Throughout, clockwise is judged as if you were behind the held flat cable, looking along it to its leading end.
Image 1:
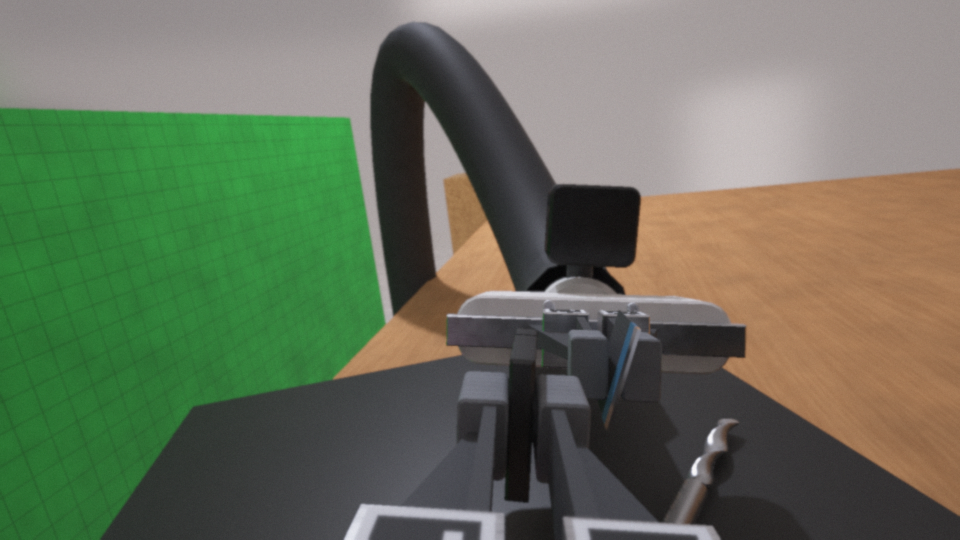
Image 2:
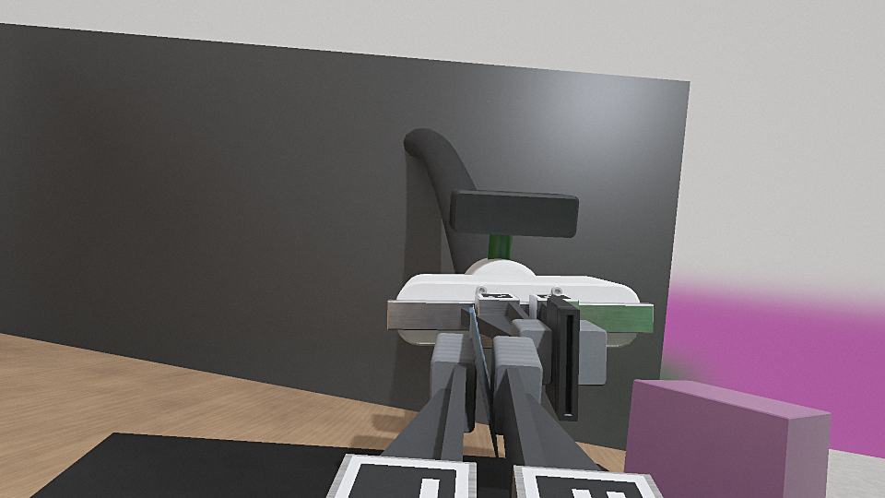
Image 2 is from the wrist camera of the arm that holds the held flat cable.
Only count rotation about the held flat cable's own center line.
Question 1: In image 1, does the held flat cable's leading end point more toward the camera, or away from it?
Toward
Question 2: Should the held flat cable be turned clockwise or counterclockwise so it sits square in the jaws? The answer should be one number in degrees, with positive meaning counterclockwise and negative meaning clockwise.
-14
